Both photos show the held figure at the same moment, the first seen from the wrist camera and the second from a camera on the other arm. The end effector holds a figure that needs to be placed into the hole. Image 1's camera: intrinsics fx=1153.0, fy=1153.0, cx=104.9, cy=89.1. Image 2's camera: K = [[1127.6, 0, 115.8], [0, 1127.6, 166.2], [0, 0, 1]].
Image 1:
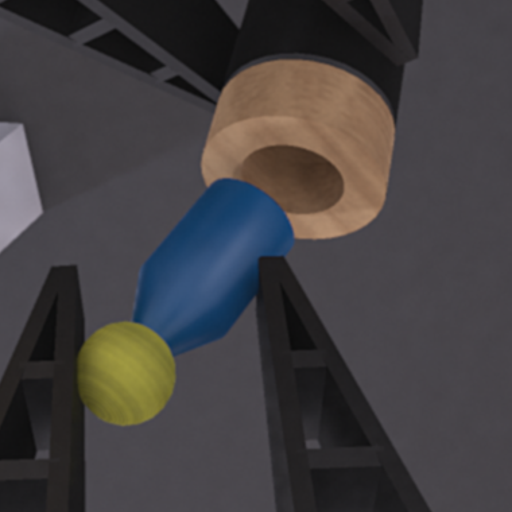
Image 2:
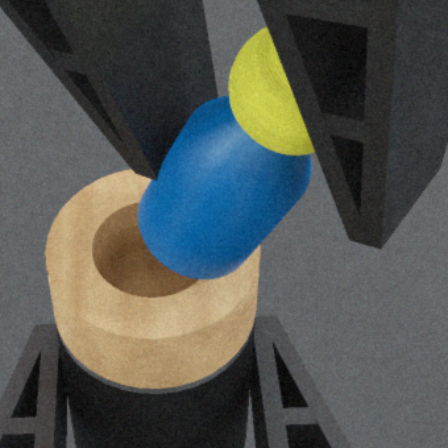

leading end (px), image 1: x=252, y=213
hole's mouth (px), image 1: x=291, y=180
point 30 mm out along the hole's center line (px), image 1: x=243, y=399
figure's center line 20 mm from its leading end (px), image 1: x=155, y=334
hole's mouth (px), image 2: x=152, y=247
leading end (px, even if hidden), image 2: x=194, y=225
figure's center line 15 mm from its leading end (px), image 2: x=248, y=152
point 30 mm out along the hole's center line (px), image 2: x=143, y=29
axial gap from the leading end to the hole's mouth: 4.4 mm
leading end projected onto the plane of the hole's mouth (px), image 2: x=194, y=251
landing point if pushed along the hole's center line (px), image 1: x=259, y=186
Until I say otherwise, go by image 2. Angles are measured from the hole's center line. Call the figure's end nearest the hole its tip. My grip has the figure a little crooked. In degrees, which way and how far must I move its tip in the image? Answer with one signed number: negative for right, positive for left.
-18.1°
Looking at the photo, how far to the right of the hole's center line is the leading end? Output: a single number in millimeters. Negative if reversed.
4.3
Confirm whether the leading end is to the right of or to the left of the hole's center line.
right
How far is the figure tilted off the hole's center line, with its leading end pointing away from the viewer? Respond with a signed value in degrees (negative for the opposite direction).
11.7
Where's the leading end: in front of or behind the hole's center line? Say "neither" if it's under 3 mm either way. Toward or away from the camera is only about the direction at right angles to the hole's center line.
neither
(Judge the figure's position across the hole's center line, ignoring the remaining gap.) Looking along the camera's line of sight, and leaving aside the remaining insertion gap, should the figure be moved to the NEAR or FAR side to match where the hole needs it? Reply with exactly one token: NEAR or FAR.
FAR
